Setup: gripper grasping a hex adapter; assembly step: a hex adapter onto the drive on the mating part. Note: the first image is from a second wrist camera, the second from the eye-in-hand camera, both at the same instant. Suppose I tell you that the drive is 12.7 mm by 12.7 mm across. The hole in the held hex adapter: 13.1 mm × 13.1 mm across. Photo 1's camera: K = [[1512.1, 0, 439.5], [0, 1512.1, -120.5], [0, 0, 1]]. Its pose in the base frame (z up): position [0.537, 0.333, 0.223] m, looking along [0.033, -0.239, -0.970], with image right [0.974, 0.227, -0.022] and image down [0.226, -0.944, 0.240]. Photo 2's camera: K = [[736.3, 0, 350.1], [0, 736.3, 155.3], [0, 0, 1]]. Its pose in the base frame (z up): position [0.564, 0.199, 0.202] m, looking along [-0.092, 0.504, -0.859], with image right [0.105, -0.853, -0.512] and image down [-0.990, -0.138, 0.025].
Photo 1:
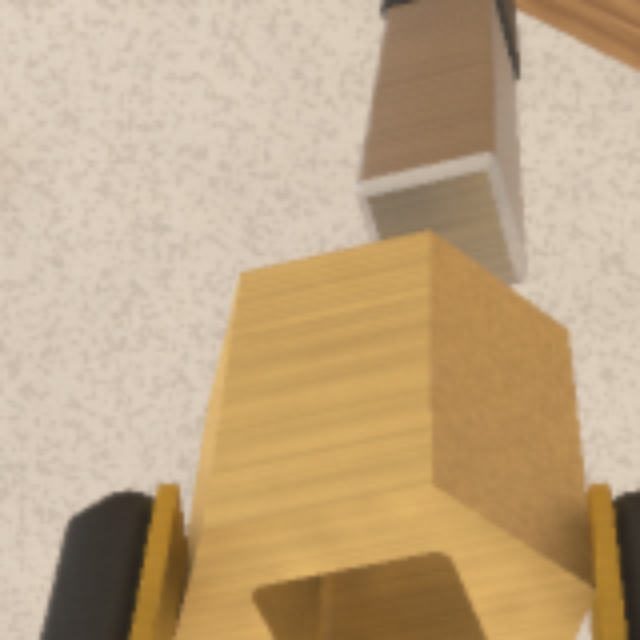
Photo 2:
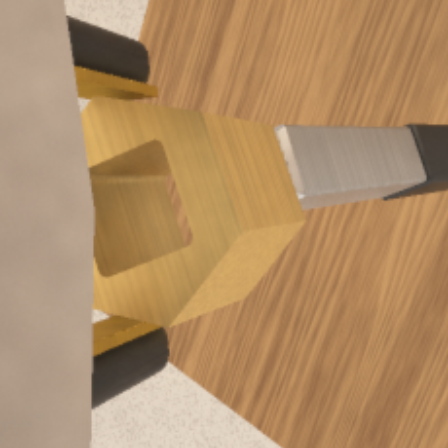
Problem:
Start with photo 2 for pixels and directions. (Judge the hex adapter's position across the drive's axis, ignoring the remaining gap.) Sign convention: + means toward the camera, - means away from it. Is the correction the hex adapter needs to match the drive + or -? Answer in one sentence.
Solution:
The correction is -.

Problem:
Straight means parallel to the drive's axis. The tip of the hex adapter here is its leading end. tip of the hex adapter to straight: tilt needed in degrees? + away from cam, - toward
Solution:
-16°

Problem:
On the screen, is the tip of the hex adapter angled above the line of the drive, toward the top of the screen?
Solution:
No

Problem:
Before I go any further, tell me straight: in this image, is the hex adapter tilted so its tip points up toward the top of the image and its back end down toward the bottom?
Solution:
No

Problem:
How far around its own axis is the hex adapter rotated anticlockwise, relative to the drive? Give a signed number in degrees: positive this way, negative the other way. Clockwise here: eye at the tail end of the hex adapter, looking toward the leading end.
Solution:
+1

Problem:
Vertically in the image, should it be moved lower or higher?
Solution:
Higher

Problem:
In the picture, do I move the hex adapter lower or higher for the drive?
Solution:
Move it higher in the picture.

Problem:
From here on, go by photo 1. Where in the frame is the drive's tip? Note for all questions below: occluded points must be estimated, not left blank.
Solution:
(442, 238)

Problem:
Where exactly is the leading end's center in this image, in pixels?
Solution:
(385, 365)

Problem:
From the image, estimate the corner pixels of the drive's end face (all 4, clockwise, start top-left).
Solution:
(365, 196), (487, 168), (517, 279), (398, 306)

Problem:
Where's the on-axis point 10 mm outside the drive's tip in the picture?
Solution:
(439, 297)

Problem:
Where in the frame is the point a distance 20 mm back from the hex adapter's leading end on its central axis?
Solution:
(378, 602)

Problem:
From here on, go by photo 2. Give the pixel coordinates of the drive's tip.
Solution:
(262, 172)

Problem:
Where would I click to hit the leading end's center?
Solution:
(214, 203)

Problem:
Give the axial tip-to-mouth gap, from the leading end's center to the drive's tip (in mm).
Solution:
16 mm

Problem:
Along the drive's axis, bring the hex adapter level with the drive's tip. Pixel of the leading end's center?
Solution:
(277, 195)

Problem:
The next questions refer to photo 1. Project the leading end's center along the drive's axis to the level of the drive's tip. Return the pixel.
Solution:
(395, 266)
